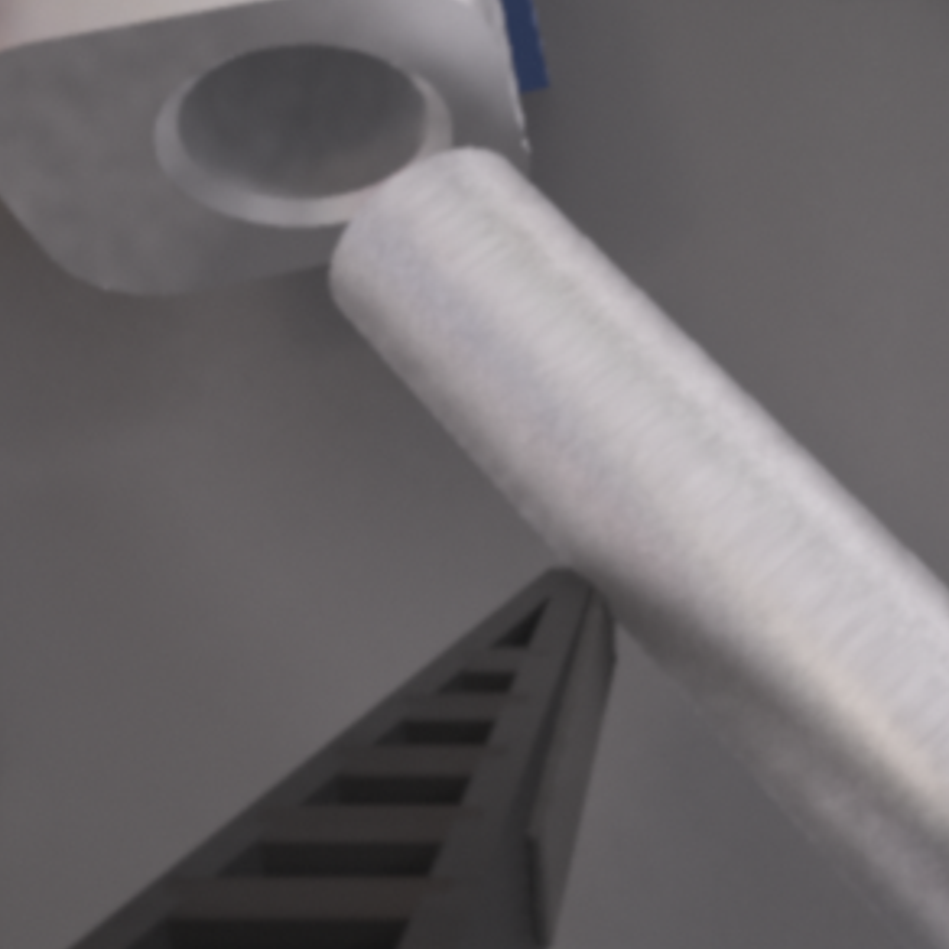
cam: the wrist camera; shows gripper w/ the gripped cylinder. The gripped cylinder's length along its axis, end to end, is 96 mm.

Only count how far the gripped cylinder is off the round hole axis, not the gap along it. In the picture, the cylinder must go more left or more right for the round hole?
More left
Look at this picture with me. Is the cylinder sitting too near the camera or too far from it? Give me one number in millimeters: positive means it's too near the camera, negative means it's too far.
-3.8 mm
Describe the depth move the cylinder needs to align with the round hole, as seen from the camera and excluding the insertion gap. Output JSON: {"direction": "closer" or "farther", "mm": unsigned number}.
{"direction": "closer", "mm": 3.8}
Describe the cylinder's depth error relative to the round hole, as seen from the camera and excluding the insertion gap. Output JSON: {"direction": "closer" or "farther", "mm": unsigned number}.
{"direction": "farther", "mm": 3.8}
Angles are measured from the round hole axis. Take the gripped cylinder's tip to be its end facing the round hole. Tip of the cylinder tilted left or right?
Left
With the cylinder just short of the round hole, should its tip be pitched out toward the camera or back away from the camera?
Out toward the camera
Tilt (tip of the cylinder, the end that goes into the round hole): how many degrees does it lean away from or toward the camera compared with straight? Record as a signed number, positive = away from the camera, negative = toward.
6°
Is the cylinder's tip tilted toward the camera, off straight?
No.
